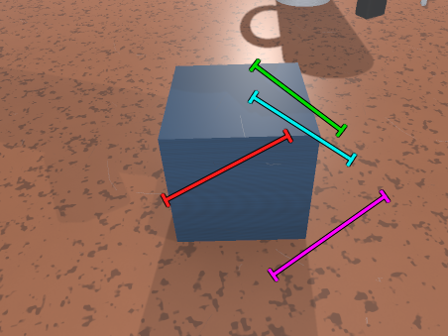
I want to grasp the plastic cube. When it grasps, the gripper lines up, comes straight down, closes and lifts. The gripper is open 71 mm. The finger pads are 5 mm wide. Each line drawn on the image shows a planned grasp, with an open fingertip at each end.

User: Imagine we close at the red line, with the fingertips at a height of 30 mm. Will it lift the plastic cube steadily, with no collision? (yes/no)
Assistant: no
